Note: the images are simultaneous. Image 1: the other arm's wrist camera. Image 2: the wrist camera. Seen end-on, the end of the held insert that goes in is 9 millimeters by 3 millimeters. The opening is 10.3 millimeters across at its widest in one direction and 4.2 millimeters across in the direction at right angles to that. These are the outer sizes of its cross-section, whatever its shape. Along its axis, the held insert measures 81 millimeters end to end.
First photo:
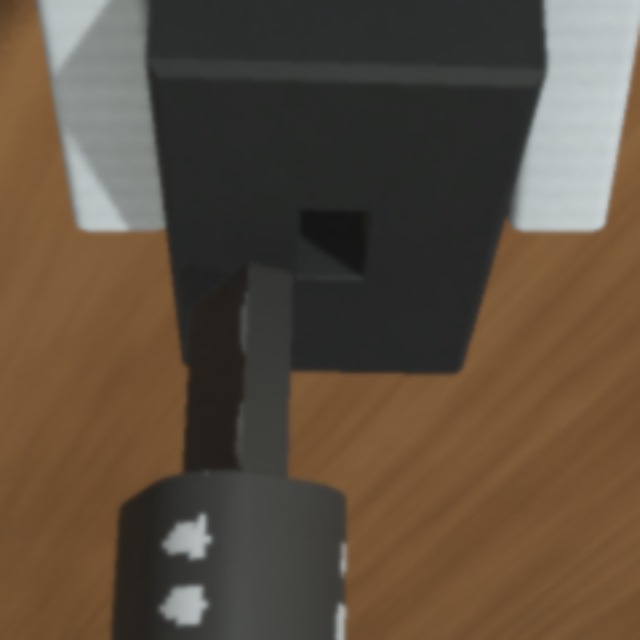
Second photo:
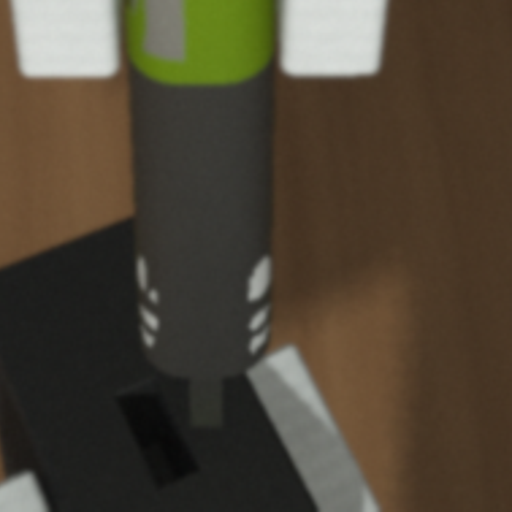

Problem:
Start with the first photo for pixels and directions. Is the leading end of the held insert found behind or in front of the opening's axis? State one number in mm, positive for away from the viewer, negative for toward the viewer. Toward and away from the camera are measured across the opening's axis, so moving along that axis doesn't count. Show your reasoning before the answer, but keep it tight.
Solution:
The first photo: tip at (240, 290), opening at (332, 246)
The second photo: tip at (206, 384), opening at (156, 431)
Let g be the gap along the axis, d the offset away from the first photo's camera, and s the offset to the right in the first photo
s ≈ -5.7 mm
In the first photo it looks 2.8 mm out along the axis: 0.91 g + 0.41 d + 0.01 s = 2.8
In the second photo it looks 3.9 mm out along the axis: 0.45 g + 0.83 d - 0.32 s = 3.9
Solving: g = 2.7 mm, d = 1.1 mm
Answer: +1.1
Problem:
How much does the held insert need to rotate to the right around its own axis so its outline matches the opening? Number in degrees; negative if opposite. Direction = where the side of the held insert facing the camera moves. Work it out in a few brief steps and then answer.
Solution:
Across its tip, its midline runs from (220, 286) to (261, 294)
Matched to the opening, that would run from (218, 289) to (263, 290)
So it's rolled about 25° to the right
Answer: -25
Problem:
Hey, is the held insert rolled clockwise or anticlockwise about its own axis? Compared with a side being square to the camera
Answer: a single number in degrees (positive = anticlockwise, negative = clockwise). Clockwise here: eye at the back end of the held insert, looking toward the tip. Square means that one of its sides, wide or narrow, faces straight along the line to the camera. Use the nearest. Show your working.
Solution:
Across its tip, its midline runs from (220, 286) to (261, 294)
Square to the camera, that would run from (218, 289) to (263, 291)
So it's rolled about 23° clockwise
Answer: -23
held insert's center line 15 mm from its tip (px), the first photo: (230, 532)
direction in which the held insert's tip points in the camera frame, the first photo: [0.00, -0.85, 0.53]
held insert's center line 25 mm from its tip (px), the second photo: (204, 236)
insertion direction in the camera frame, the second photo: [-0.01, 0.72, 0.70]
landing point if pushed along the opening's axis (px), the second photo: (206, 398)
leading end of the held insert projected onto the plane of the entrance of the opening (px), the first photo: (242, 251)
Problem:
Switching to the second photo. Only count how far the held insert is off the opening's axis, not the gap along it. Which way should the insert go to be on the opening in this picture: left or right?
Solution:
left
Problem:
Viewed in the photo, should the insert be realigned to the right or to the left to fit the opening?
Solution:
Left
